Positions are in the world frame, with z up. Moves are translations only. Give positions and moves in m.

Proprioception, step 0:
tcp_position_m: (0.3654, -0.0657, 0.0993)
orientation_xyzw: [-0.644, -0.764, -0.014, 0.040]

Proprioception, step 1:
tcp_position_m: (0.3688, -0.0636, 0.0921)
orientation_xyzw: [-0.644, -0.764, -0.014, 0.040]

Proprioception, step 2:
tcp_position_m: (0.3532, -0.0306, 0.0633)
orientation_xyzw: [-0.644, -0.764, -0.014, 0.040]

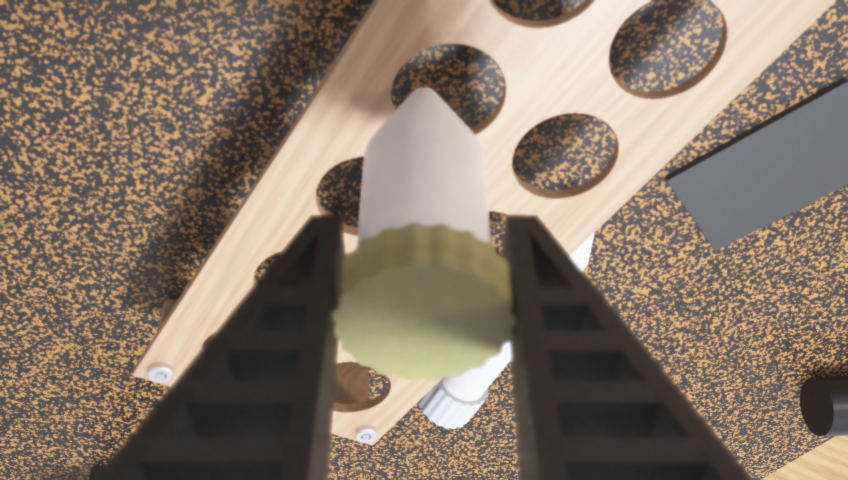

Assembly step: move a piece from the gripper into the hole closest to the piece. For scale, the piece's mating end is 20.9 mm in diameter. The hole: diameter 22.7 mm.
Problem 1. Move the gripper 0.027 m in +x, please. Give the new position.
(0.3802, -0.0306, 0.0633)
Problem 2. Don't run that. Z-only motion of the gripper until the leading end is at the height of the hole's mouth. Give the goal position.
(0.3532, -0.0306, 0.0606)
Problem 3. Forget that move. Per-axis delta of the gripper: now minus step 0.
(-0.0122, 0.0351, -0.0360)
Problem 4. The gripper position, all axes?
(0.3532, -0.0306, 0.0633)
